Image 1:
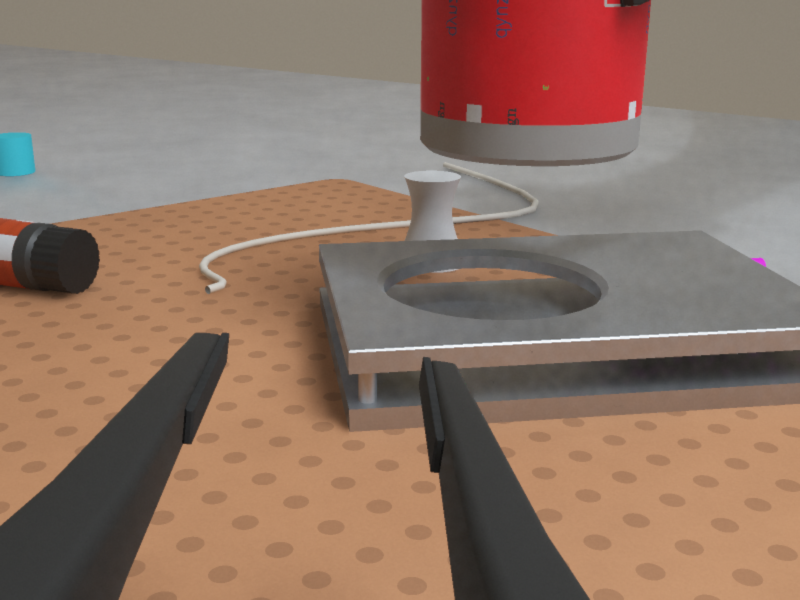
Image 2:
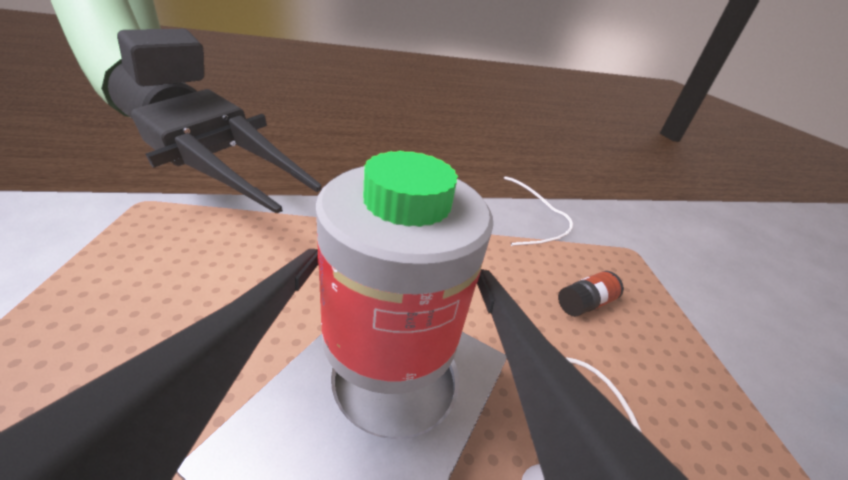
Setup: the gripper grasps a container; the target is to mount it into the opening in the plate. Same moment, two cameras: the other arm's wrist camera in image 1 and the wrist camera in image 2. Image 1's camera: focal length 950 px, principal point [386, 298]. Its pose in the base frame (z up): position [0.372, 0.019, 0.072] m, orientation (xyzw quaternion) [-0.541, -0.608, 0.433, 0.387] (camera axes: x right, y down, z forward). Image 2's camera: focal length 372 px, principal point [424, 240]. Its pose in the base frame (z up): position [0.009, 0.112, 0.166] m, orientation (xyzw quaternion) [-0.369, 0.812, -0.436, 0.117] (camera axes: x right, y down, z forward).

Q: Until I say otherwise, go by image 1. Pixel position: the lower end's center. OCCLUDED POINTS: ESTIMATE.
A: [527, 147]
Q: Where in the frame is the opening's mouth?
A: [491, 280]
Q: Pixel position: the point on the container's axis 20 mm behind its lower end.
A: [530, 78]
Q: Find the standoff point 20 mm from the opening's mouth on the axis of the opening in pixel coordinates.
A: [494, 217]
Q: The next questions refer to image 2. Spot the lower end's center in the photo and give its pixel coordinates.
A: [390, 334]
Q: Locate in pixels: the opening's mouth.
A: [396, 373]
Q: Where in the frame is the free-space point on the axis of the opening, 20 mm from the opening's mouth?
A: [399, 351]
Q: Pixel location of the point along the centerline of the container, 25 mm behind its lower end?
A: [395, 297]
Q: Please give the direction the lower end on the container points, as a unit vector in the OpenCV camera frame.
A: [-0.13, 0.79, 0.59]
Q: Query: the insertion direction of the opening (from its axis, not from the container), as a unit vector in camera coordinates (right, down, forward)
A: [-0.13, 0.79, 0.59]
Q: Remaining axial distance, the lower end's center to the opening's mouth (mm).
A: 42 mm
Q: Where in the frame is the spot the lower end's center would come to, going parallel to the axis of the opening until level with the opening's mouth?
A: [384, 383]
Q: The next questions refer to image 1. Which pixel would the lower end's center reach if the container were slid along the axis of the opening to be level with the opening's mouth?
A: [520, 280]
